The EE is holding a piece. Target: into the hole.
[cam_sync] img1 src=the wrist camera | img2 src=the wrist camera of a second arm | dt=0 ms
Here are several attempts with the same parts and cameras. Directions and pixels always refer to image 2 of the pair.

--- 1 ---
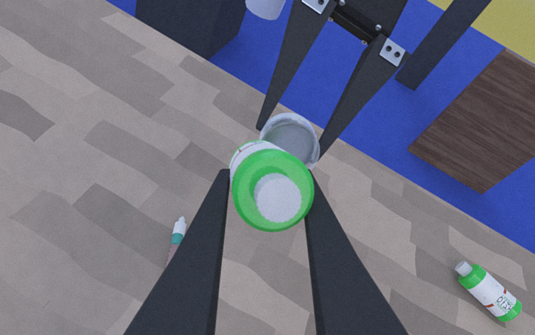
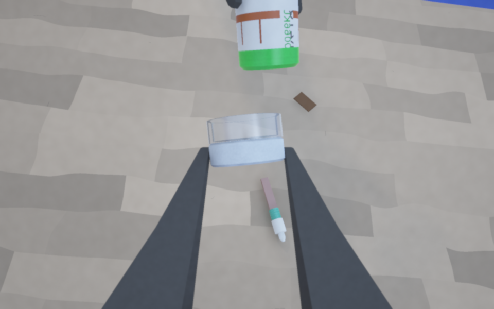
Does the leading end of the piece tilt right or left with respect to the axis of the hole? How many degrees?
2.4° left
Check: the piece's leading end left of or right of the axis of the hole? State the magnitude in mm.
16.6 mm right
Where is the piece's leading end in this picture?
(269, 67)
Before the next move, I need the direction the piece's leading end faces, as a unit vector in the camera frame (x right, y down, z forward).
[0.07, 0.95, 0.29]

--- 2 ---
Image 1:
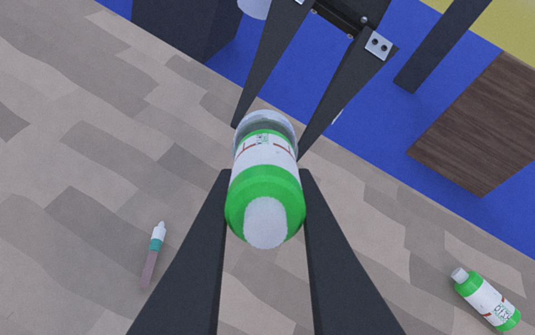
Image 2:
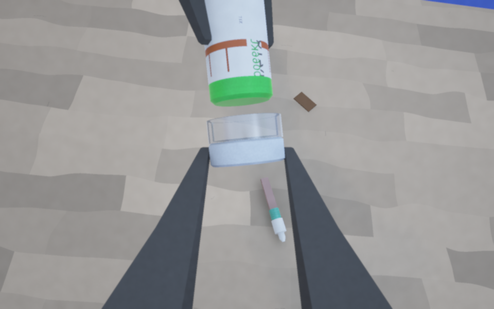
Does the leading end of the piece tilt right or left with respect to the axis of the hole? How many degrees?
0.0°
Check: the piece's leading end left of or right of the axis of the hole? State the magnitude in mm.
0.0 mm
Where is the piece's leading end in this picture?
(241, 102)
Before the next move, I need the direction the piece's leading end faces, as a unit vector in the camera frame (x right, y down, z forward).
[0.10, 0.99, 0.02]
